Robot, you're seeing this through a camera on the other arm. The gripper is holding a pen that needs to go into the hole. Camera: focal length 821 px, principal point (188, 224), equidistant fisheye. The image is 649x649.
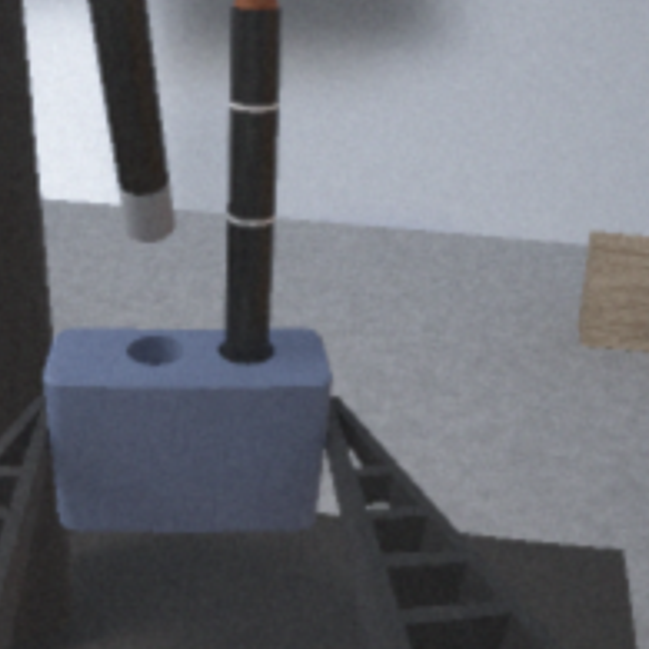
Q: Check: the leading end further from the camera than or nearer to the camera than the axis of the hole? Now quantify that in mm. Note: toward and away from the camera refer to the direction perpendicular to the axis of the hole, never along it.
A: 5.3 mm nearer

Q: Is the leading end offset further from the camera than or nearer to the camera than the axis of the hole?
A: Nearer

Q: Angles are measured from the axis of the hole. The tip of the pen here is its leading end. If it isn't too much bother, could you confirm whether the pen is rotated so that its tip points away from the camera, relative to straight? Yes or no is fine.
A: Yes

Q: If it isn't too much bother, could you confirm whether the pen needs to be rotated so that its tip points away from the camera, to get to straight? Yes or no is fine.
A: No

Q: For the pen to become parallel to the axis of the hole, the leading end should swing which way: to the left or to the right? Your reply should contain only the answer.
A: Left

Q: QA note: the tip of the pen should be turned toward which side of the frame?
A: Left

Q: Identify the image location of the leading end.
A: (151, 230)

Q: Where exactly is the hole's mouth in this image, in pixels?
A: (155, 350)

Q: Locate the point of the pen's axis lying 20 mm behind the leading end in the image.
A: (137, 137)

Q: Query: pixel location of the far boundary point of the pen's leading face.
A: (150, 219)

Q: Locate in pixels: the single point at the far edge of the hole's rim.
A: (155, 335)

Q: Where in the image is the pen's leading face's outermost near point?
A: (151, 242)

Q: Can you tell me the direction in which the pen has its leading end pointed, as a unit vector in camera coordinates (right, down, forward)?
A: [0.09, 0.79, 0.60]

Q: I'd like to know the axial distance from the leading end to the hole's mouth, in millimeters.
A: 28.7

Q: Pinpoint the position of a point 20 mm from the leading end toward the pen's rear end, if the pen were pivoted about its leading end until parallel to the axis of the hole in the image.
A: (149, 124)

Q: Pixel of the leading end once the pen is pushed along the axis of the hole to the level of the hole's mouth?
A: (154, 364)
